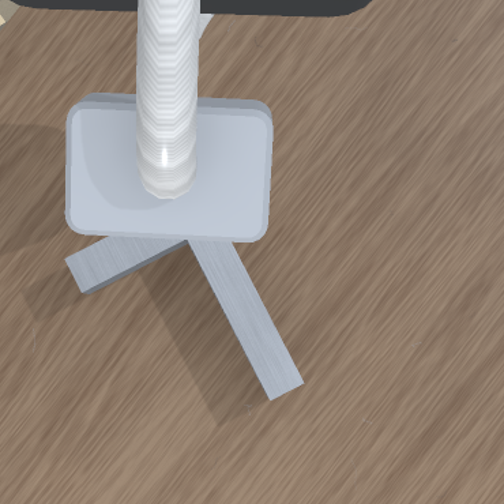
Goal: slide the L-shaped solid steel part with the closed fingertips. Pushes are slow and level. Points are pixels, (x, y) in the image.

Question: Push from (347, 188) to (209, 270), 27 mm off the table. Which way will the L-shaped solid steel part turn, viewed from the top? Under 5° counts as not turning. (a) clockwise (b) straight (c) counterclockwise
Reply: b
